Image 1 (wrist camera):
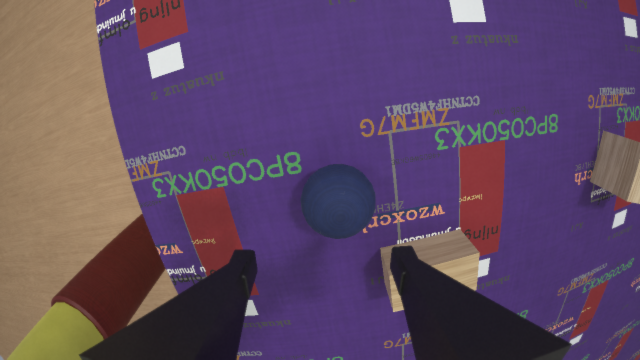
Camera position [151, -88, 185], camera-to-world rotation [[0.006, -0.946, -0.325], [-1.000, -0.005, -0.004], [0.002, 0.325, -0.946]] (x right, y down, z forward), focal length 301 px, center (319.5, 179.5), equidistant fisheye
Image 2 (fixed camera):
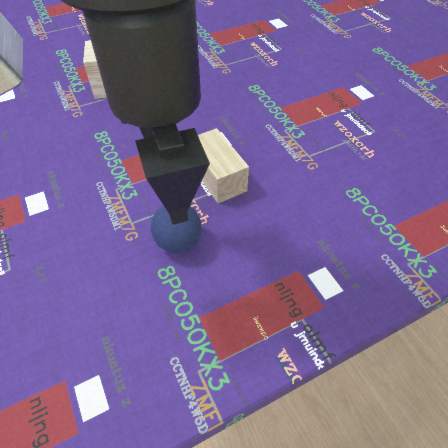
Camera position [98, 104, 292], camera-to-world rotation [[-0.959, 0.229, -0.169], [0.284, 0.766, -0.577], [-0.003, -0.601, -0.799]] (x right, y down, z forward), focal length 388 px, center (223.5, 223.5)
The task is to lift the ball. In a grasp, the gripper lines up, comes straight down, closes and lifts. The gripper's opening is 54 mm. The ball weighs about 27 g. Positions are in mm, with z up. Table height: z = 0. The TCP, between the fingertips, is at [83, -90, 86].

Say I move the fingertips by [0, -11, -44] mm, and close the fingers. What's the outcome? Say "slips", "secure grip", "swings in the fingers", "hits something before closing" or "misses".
slips
